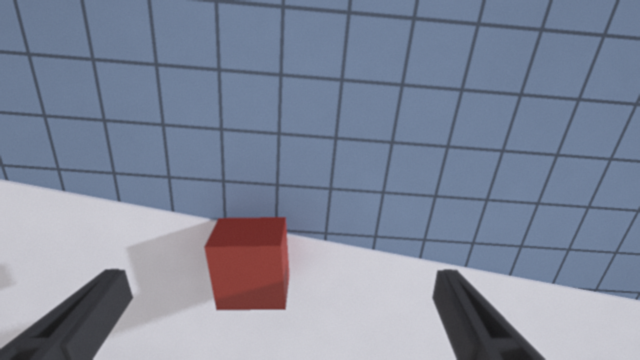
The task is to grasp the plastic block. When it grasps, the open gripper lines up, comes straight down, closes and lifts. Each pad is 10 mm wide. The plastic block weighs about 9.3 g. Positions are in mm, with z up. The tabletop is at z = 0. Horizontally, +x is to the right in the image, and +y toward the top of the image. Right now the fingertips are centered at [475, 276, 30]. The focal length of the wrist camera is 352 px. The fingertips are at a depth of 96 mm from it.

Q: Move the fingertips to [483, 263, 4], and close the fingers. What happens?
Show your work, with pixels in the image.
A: Open fingertips: [197, 259] and [430, 260]
Their height above the table: 4 mm
Way in: clear.
The fingers overlap it by 13 mm from their tips.
Width at the pads: 23 mm
Once gripped, the pads press on it head-on.
Weight: about 9.3 g
Center of mass: [251, 262], 2 mm horizontally from the middle of where it's gripped
The pads can hold that.
Answer: It's held firmly, and lifts cleanly.
